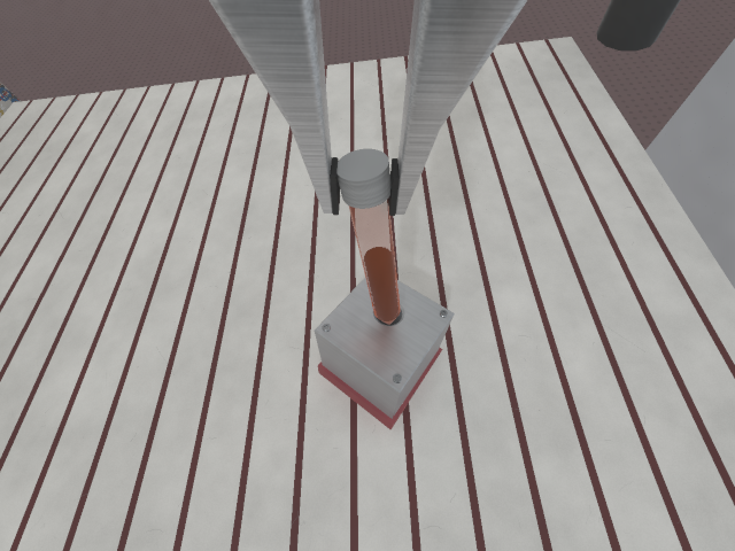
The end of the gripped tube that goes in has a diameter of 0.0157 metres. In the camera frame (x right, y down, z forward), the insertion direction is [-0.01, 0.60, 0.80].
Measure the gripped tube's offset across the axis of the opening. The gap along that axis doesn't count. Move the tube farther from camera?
Yes
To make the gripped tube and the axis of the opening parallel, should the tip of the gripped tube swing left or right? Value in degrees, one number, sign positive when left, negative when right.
8.8
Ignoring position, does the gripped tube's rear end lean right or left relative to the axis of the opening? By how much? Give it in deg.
left, 8.8°
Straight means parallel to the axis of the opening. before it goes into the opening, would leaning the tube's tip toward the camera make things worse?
no
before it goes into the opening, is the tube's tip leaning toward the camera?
no
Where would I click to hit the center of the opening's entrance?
[388, 312]
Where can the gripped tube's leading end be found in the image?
[388, 321]
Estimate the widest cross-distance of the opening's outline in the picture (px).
27 px
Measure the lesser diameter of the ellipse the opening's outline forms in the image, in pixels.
23 px
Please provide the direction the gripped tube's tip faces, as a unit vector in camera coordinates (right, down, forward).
[0.14, 0.60, 0.79]
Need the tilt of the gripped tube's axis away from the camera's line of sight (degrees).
29.7°
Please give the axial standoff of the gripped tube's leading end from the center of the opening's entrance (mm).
1.8 mm
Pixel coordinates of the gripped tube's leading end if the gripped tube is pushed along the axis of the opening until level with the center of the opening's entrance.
[388, 322]
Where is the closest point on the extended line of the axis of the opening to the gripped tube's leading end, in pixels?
[388, 310]
